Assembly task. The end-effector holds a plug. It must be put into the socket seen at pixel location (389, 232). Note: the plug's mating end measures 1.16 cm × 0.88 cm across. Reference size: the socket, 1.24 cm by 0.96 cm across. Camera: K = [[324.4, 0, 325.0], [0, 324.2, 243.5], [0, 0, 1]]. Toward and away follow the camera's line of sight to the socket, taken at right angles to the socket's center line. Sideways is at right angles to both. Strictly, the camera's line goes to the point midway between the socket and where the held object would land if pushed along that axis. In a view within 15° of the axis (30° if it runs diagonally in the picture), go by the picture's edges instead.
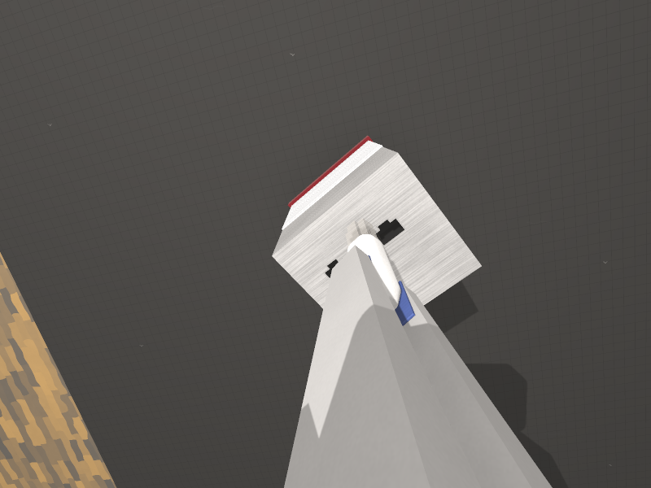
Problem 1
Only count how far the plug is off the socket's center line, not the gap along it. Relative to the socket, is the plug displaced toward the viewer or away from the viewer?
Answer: Toward the viewer
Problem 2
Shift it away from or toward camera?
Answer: Away
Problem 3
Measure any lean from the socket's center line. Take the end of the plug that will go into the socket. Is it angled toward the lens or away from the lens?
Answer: Toward the lens
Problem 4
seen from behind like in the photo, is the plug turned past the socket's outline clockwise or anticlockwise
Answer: anticlockwise
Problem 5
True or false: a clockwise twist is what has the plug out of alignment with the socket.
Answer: False
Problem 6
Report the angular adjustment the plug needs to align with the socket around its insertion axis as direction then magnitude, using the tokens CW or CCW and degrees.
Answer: CW 9.8
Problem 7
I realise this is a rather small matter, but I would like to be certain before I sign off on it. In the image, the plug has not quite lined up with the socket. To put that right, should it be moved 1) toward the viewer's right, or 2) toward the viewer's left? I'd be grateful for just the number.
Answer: 1
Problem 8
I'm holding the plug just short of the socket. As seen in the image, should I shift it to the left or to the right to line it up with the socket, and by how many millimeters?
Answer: To the right, 12.7 mm
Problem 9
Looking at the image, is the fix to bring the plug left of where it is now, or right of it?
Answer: The fix is to bring it right.
